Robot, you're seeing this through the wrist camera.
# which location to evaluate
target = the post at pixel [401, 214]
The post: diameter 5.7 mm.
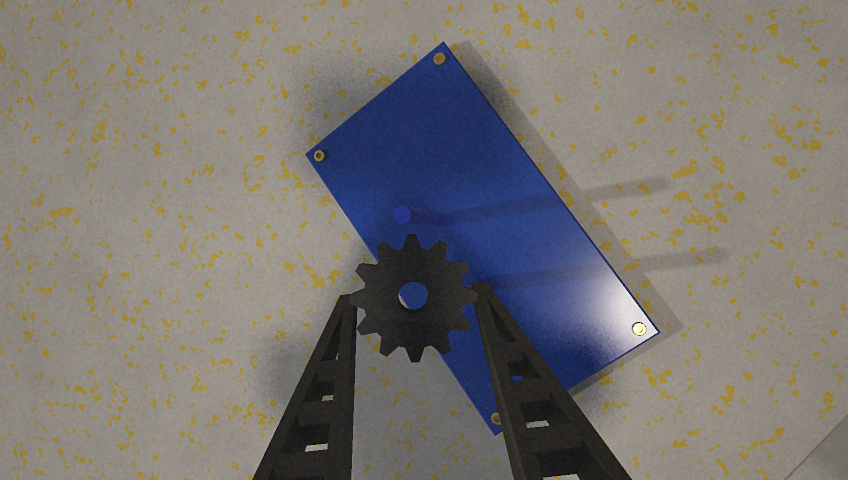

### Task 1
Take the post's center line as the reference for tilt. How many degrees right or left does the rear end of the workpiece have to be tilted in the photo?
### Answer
15° left.

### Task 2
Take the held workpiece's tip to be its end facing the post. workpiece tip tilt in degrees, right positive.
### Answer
-15

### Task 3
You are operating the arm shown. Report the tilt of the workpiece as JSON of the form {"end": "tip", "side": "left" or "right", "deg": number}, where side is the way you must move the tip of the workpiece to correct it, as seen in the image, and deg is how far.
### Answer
{"end": "tip", "side": "right", "deg": 15}

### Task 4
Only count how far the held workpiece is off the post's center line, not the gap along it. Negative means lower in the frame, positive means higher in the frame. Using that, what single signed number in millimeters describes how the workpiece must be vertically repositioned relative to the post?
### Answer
+20 mm

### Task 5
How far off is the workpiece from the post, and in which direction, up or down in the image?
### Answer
20 mm down

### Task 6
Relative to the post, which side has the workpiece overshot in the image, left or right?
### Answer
Right
